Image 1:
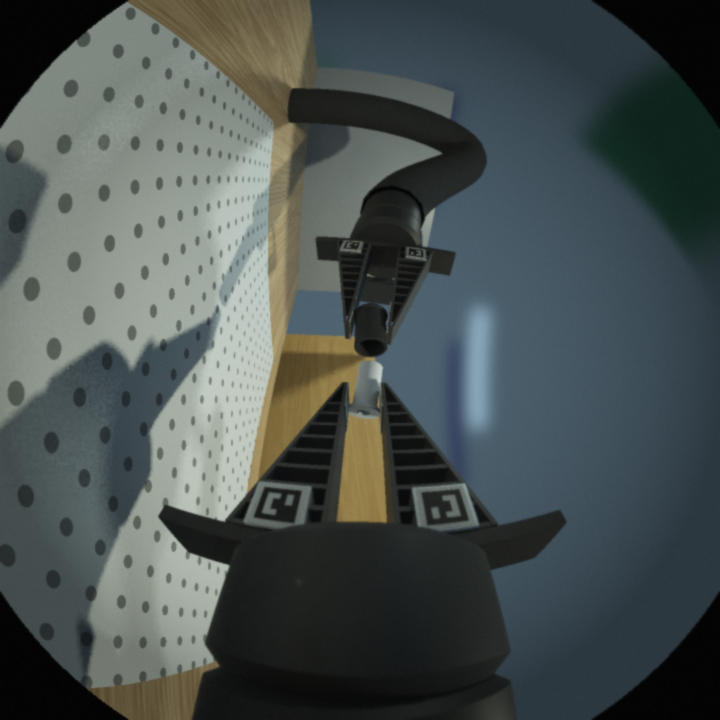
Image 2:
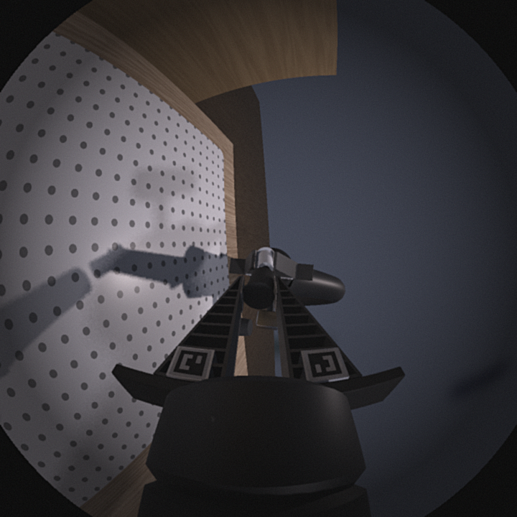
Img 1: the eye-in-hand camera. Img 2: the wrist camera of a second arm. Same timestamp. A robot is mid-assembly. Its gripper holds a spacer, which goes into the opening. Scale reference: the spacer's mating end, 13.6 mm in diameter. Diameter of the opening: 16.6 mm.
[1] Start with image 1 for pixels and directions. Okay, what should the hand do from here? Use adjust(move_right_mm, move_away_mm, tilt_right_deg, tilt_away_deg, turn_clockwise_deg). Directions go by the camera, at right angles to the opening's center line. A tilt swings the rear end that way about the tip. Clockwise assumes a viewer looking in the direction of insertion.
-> adjust(0.1, -1.9, 8, -3, 0)
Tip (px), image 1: [370, 366]
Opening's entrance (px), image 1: [370, 348]
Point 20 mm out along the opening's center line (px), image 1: [371, 376]
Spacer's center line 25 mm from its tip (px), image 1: [364, 406]
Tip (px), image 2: [265, 269]
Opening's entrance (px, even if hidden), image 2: [263, 277]
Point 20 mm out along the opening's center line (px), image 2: [266, 267]
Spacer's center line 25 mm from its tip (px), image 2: [265, 256]
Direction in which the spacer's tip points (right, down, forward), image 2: [-0.03, 0.44, -0.90]
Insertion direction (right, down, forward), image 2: [-0.17, 0.38, -0.91]
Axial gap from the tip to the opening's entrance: 12 mm
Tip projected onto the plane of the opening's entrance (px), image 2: [263, 275]
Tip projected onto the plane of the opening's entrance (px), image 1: [370, 349]
